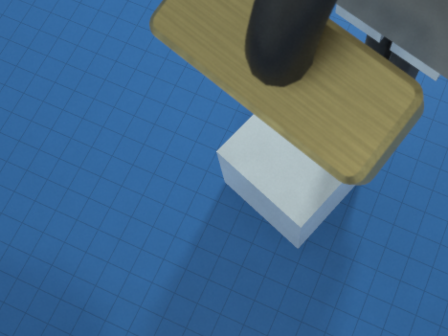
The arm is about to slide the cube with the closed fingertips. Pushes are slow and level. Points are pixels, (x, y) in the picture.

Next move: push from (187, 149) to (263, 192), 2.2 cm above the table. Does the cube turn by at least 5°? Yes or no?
Yes
